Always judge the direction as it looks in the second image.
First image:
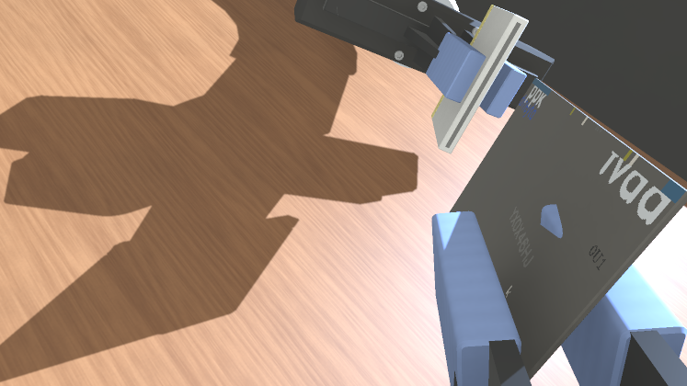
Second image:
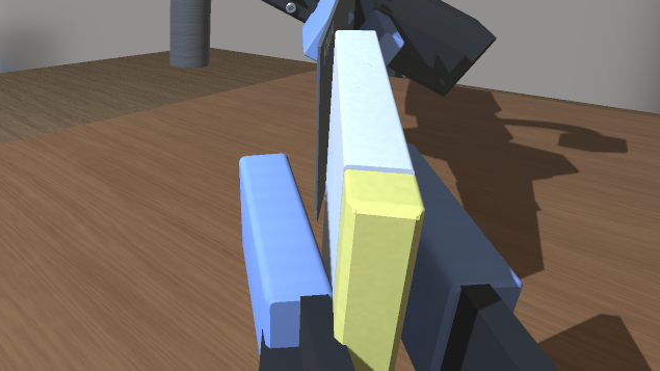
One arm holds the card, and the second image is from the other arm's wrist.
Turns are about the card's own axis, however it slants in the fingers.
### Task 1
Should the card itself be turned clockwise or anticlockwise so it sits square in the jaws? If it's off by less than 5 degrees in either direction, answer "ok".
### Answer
clockwise
